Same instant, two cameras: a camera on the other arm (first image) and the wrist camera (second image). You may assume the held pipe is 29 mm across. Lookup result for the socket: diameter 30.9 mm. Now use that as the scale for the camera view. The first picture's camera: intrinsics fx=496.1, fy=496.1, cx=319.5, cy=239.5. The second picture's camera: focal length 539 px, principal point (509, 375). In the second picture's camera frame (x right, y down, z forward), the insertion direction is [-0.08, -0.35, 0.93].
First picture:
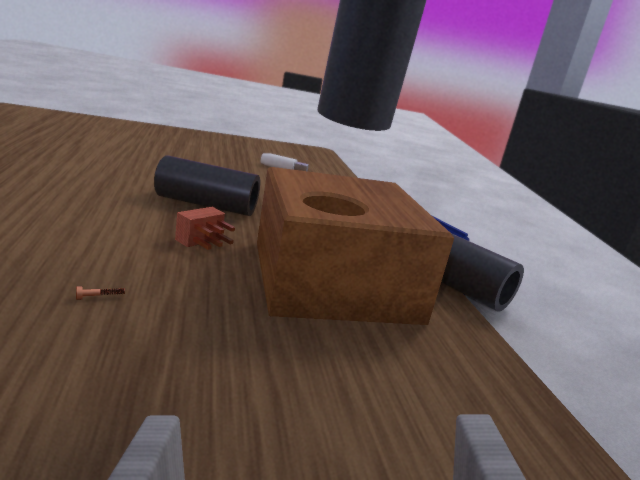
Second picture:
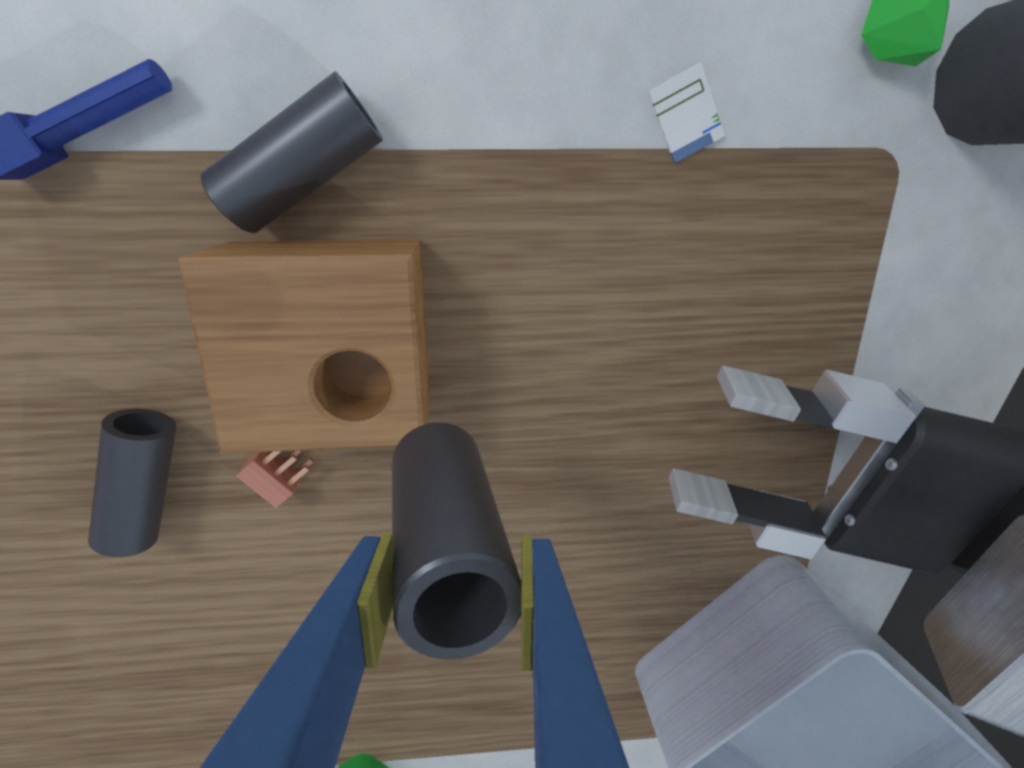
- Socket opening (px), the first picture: (334, 202)
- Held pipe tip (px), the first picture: (354, 117)
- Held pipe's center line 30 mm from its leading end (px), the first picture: (374, 35)
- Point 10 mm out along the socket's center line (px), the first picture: (338, 183)
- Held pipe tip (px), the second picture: (436, 462)
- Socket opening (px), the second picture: (351, 388)
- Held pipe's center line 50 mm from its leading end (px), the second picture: (452, 561)
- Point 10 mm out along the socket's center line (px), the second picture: (346, 398)
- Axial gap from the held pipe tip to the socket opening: 46 mm
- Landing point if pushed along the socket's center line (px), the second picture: (441, 405)
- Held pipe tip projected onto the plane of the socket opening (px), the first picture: (331, 228)
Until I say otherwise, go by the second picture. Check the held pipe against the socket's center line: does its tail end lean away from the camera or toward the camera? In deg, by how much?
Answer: Toward, 3 degrees
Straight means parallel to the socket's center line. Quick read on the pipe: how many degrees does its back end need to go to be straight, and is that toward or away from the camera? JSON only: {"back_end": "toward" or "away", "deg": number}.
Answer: {"back_end": "away", "deg": 3}
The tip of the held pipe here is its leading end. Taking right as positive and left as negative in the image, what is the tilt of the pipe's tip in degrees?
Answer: -7°
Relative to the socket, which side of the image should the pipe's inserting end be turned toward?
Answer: Right
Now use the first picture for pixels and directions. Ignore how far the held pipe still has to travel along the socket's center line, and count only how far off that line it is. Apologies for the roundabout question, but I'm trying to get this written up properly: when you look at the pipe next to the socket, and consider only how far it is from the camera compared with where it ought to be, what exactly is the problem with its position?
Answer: It's too close to the camera
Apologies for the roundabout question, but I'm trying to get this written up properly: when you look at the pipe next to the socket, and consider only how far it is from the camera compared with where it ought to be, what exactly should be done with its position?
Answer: Move it farther from the camera
